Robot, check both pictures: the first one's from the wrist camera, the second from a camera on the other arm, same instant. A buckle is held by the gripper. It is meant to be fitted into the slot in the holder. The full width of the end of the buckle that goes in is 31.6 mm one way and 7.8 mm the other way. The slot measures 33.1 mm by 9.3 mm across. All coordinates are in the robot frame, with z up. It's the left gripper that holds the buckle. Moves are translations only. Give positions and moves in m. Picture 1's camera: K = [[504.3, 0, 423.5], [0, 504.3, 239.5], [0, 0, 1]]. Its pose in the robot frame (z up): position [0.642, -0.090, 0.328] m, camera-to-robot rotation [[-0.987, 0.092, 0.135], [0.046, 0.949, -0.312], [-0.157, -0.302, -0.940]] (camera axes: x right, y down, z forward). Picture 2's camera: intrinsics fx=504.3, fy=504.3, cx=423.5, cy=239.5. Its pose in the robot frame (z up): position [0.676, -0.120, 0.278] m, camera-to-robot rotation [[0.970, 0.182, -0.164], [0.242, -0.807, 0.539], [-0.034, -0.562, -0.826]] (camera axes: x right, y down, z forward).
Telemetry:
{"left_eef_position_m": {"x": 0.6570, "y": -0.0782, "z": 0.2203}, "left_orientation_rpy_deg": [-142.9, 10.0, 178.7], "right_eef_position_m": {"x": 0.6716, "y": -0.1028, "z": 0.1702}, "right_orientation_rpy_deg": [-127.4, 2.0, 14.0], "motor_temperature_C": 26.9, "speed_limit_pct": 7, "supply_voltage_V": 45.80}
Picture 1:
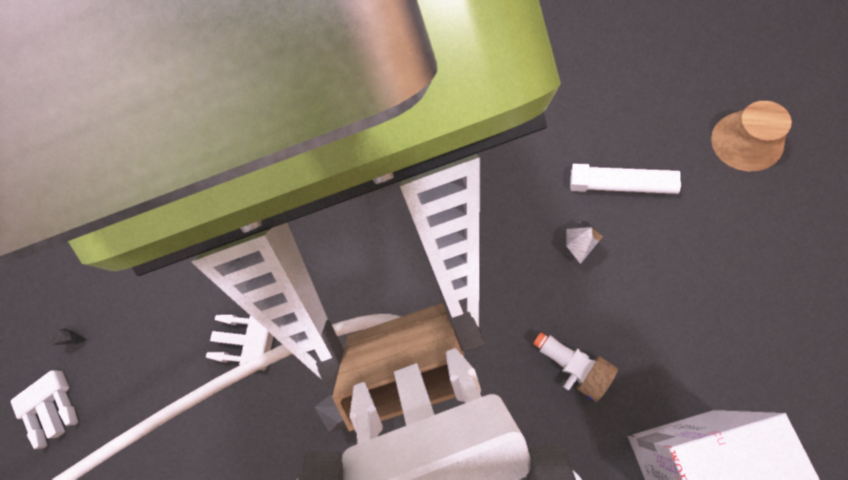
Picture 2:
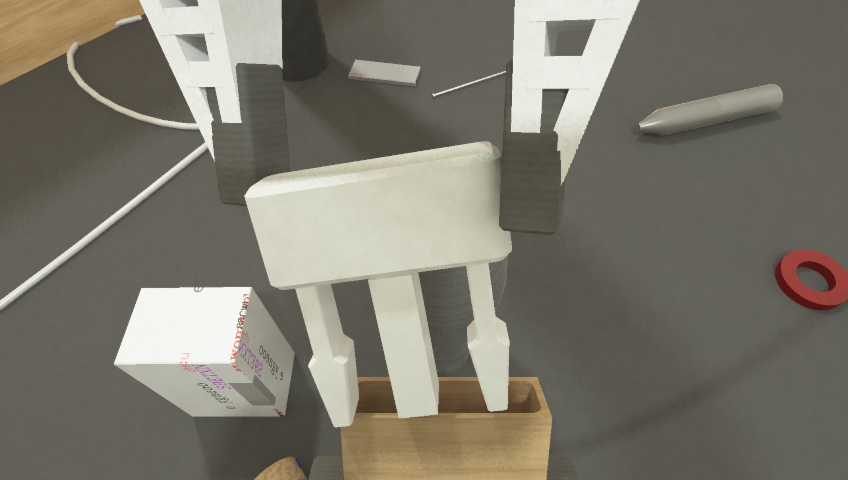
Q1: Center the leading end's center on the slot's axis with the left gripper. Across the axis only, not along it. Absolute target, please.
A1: {"x": 0.6601, "y": -0.0730, "z": 0.2169}
